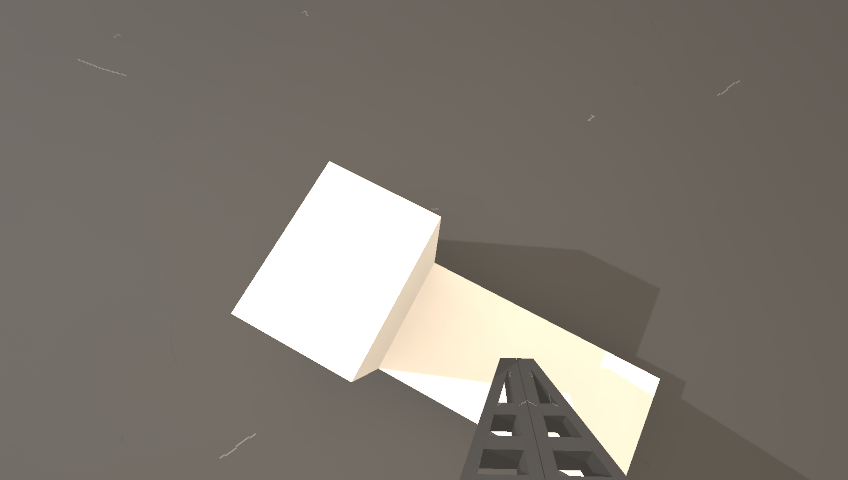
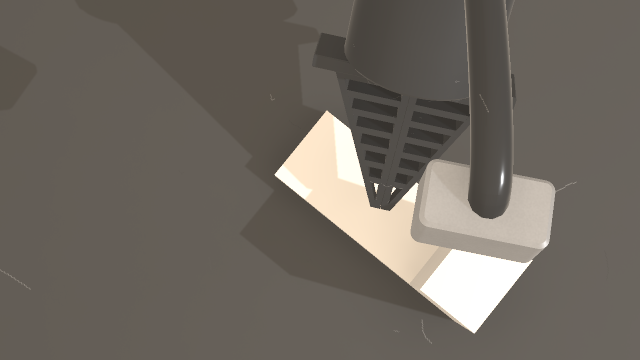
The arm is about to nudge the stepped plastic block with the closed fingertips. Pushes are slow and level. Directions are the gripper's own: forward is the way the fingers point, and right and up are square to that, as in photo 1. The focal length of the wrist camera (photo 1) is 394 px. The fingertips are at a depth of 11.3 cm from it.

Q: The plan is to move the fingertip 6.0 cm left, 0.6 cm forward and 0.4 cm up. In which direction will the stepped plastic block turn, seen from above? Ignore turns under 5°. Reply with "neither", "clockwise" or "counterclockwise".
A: clockwise

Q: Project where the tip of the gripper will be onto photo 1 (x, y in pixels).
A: (308, 334)

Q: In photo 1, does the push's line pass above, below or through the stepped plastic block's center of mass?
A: Below it

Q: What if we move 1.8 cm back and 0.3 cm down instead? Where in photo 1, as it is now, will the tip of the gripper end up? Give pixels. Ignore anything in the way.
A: (526, 432)

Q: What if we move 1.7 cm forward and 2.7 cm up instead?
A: (519, 254)

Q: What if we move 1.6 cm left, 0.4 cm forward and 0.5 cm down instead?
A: (455, 362)
